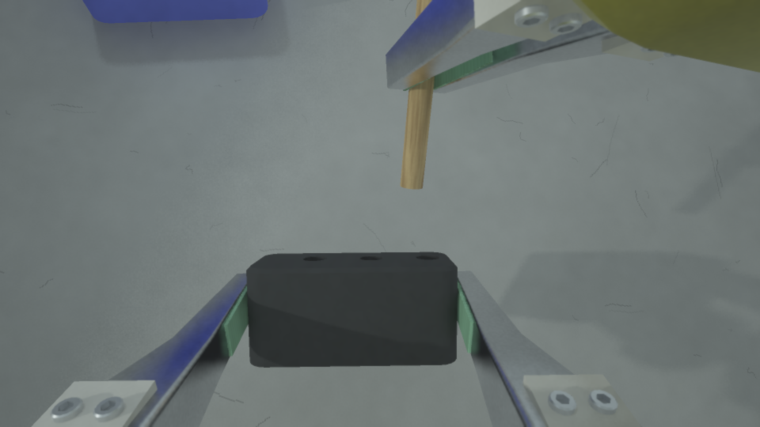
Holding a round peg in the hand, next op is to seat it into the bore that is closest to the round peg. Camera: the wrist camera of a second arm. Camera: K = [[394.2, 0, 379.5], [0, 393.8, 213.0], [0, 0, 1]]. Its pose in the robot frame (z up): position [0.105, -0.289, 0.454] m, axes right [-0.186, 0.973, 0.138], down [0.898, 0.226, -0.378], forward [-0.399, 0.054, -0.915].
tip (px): (411, 186)
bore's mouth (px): (427, 257)
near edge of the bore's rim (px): (427, 259)
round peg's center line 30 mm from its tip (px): (420, 97)
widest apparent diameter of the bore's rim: 23 px
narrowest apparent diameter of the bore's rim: 5 px
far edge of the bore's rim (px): (427, 255)
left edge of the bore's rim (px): (416, 257)
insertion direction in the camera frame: [0.01, 1.00, 0.09]
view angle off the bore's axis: 78.6°
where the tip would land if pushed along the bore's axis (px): (411, 257)
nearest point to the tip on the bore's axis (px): (427, 186)
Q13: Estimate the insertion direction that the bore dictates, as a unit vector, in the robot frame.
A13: [0.86, 0.24, -0.46]
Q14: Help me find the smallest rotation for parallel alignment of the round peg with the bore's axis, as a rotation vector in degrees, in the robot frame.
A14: [4, -11, 3]
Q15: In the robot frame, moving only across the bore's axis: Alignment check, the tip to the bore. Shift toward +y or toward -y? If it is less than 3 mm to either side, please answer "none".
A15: +y
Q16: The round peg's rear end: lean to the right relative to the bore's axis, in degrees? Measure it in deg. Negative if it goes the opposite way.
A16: +5.8
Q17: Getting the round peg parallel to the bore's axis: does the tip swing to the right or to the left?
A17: right
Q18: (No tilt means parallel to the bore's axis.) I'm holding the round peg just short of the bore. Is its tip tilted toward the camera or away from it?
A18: Away from the camera.
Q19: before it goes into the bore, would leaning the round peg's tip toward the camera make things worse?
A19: no
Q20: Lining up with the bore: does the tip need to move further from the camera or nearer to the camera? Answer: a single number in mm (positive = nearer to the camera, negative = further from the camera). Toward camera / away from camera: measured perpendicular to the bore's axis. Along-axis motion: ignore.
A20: -1
